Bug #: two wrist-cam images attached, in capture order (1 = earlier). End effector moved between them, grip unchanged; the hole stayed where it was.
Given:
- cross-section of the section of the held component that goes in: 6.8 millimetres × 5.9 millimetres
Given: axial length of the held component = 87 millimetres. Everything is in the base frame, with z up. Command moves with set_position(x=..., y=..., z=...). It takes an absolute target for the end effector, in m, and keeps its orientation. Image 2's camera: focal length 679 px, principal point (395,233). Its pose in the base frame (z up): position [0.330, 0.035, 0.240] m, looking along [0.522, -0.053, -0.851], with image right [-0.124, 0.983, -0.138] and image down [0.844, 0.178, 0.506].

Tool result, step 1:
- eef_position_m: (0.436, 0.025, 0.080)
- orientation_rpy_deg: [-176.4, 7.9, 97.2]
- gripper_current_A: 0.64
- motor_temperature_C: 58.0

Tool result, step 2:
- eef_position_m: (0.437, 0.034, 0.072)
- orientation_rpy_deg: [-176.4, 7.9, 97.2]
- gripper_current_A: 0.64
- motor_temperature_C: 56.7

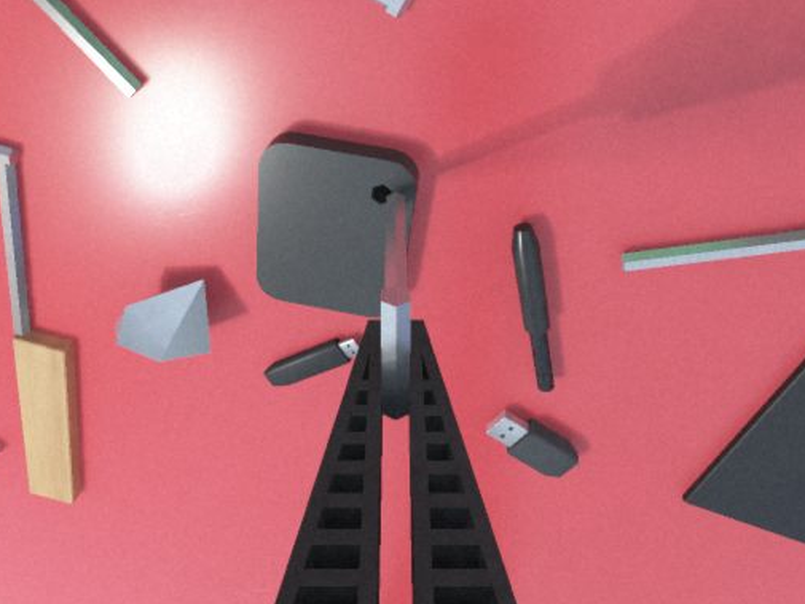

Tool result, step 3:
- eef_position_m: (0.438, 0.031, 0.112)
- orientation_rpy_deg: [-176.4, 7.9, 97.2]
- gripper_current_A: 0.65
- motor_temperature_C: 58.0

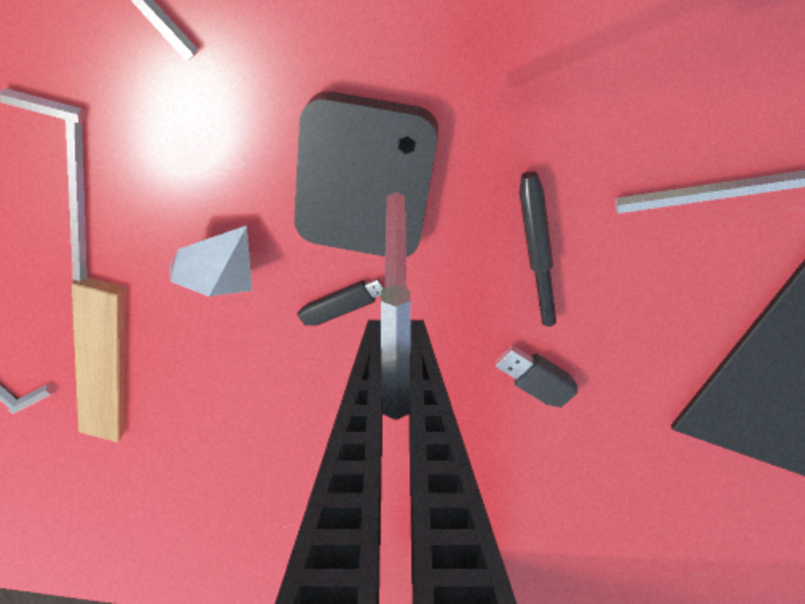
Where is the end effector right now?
(0.438, 0.031, 0.112)
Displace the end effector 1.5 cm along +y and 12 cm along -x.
set_position(x=0.318, y=0.046, z=0.112)
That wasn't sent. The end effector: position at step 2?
(0.437, 0.034, 0.072)
